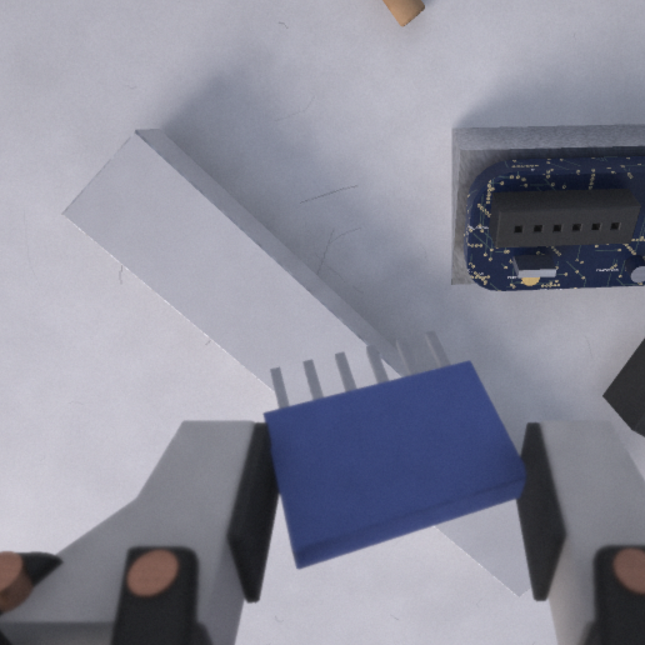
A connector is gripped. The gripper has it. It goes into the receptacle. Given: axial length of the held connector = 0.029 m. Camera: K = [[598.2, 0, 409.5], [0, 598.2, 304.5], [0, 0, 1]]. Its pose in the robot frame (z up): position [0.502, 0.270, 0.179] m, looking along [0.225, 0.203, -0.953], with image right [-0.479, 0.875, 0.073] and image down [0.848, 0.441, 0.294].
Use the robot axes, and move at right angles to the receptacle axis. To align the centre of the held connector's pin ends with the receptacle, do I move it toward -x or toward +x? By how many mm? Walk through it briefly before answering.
Move to the right ≈ 46.6 mm, along [-0.72, 0.68, 0.12]
Move away from the viewer ≈ 31.6 mm, along [0.61, 0.71, -0.36]
x: 46.6 × -0.72 + 31.6 × 0.61 = -14.3 mm
=> 14.3 mm -x

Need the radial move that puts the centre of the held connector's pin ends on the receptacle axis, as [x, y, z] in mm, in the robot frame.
[-14.5, 54.1, -5.8]

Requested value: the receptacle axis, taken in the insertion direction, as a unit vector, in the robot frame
[-0.32, -0.19, -0.93]

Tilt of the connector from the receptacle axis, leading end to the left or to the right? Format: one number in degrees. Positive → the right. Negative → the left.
-12

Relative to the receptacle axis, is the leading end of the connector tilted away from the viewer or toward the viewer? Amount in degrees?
12° toward

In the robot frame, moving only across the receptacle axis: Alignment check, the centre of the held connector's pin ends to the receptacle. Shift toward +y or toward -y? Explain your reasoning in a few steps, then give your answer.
Move to the right ≈ 46.6 mm, along [-0.72, 0.68, 0.12]
Move away from the viewer ≈ 31.6 mm, along [0.61, 0.71, -0.36]
y: 46.6 × 0.68 + 31.6 × 0.71 = 54.1 mm
=> +y

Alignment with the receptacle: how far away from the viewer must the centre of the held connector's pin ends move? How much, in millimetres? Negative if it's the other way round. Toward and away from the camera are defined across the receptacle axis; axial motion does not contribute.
+31.6

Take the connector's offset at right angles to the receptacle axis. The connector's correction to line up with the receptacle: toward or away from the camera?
Away

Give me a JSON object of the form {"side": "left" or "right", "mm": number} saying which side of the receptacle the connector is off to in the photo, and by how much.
{"side": "left", "mm": 46.6}

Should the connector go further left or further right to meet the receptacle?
right
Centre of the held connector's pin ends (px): x=355, y=352
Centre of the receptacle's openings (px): x=567, y=228
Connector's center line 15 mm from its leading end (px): x=383, y=430
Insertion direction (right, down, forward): [-0.07, -0.63, 0.77]
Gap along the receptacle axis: 59.1 mm
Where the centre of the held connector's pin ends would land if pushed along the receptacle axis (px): x=354, y=179
